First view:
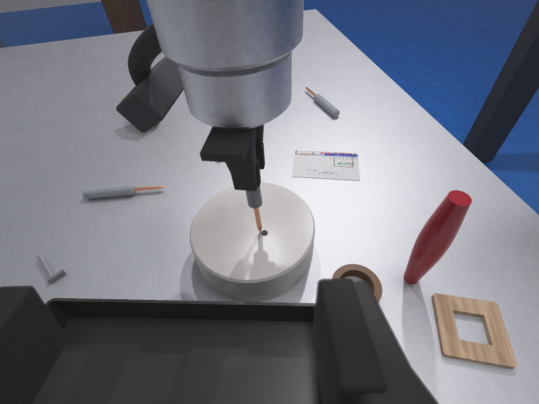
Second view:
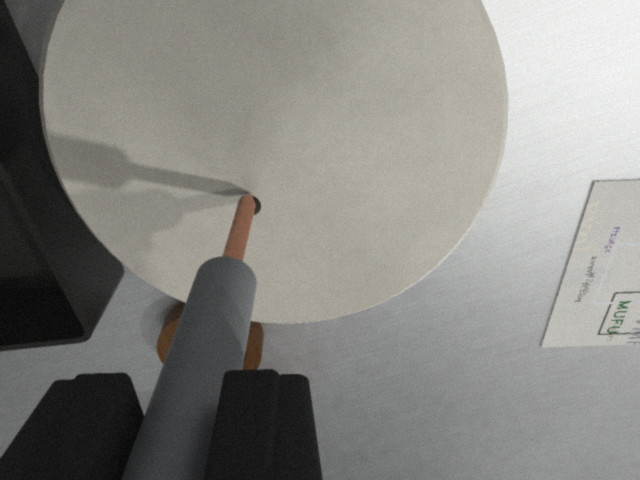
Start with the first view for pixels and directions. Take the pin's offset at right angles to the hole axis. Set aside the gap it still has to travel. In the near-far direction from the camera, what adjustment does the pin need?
Move it nearer the camera.
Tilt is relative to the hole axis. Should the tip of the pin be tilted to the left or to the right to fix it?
The tip should be tilted to the left.
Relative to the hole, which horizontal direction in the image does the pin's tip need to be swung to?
Left
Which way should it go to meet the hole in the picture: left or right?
Right
